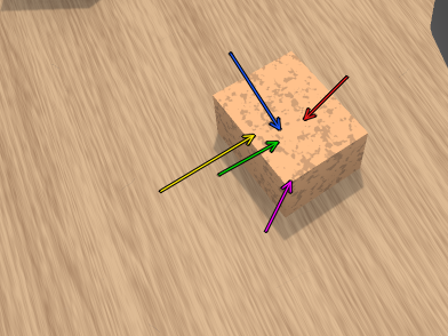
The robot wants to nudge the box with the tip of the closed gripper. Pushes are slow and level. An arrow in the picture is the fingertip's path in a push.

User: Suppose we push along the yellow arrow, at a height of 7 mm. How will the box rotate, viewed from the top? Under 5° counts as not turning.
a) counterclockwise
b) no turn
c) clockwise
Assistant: c
